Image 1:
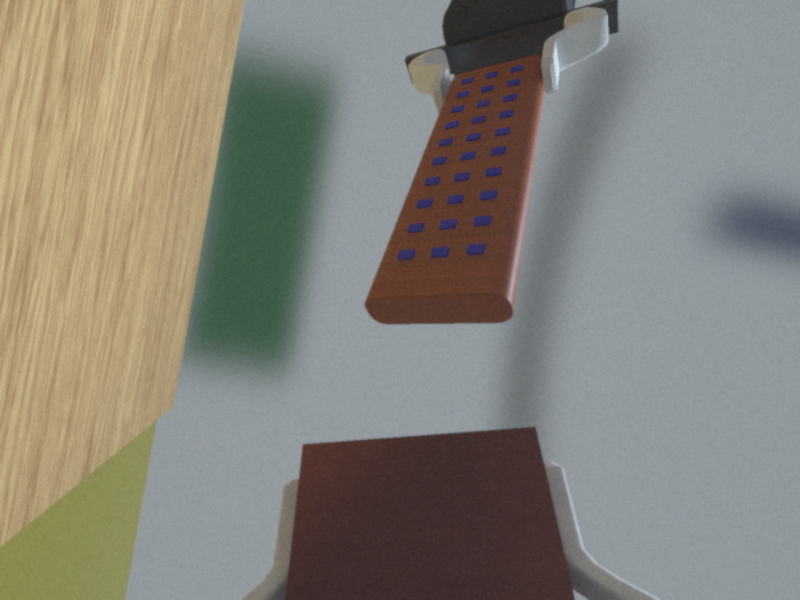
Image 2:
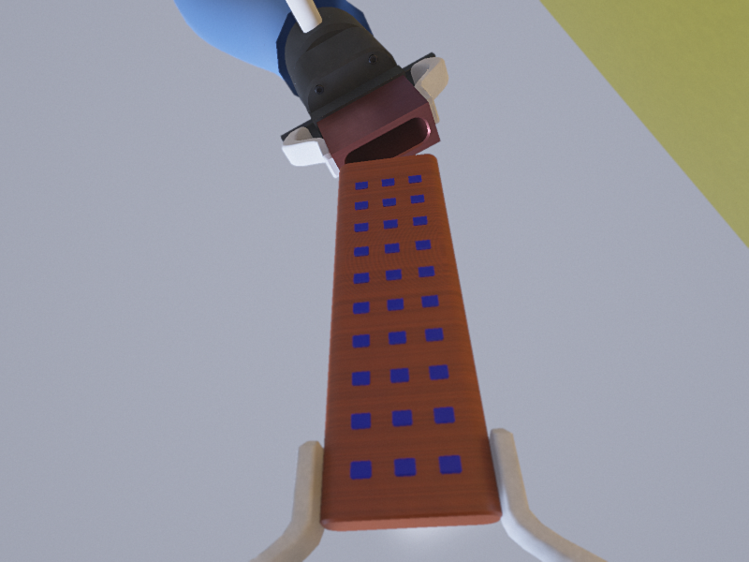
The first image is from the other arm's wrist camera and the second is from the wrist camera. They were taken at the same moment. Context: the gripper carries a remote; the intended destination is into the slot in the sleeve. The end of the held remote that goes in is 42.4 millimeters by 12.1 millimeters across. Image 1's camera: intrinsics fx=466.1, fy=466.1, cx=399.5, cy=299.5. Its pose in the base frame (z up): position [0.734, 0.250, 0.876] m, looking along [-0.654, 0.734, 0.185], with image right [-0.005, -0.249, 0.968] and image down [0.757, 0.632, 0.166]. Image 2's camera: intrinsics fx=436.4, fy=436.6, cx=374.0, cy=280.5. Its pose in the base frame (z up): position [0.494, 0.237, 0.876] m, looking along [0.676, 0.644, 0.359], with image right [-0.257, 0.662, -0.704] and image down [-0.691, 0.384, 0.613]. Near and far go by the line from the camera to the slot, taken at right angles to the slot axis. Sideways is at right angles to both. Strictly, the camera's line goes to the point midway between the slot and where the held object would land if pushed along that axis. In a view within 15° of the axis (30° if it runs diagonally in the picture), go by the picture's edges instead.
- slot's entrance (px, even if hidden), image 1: (421,455)
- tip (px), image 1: (434,311)
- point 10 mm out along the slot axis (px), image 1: (419,417)
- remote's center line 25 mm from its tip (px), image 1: (451,248)
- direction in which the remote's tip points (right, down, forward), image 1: [-0.25, 0.76, -0.60]
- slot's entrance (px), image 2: (387,147)
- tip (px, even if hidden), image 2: (388,169)
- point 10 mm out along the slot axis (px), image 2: (393,157)
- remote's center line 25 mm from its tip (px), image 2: (390,207)
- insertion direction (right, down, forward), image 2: [-0.28, -0.67, 0.69]
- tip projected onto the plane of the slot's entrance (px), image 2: (366,133)
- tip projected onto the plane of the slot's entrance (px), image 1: (445,431)
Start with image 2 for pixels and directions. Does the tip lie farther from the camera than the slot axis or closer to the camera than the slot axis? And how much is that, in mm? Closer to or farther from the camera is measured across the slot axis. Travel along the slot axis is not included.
13 mm closer
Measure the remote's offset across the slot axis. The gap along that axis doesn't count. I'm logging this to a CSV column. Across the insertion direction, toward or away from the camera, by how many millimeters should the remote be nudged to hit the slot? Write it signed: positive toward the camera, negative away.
-13
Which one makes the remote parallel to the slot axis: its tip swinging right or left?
left
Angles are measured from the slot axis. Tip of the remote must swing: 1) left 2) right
1
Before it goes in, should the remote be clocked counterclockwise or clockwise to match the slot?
counterclockwise
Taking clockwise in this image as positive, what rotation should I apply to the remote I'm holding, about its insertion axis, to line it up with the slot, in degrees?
-14°
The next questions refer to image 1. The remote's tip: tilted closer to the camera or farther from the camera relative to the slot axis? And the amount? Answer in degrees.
1 deg farther
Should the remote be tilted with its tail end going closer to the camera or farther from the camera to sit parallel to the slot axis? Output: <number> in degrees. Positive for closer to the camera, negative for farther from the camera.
-1
